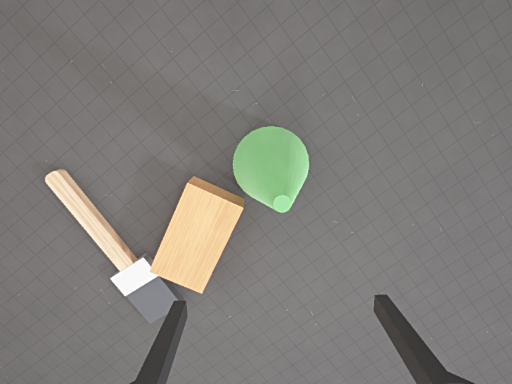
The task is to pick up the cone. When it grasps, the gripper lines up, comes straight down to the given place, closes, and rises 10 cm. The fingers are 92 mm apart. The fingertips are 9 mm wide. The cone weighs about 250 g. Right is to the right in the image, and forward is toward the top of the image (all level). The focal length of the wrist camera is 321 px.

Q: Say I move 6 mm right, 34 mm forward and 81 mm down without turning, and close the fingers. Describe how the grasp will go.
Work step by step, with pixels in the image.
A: Open fingertips: (215, 197) and (345, 193)
Their height above the table: 116 mm
Way in: clear.
The fingers overlap it by 26 mm from their tips.
Width at the pads: 23 mm
Once gripped, the pads press on it about 15° from head-on.
Weight: about 250 g
Center of mass: (273, 172), 2 mm horizontally from the middle of where it's gripped
The pads can hold that.
Answer: It's held firmly, and lifts cleanly.
